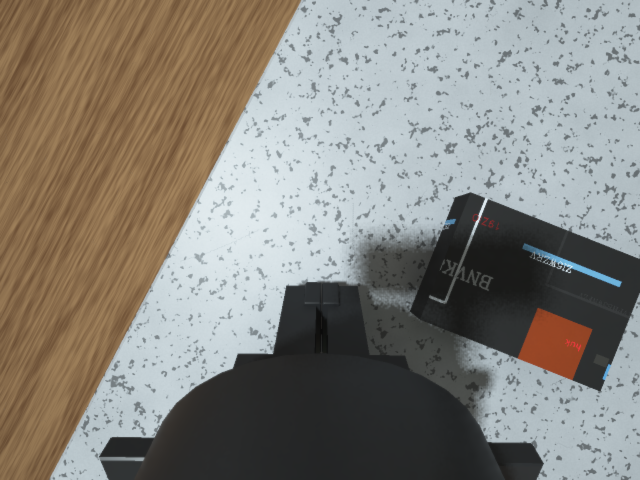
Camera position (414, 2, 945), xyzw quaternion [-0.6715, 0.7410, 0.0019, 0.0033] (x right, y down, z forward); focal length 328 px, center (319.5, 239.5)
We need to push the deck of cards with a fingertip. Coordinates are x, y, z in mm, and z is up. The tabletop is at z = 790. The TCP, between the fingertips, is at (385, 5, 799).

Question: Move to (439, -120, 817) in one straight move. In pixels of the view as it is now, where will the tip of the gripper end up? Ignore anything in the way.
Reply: (628, 145)

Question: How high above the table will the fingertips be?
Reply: 27 mm

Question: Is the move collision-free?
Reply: No.
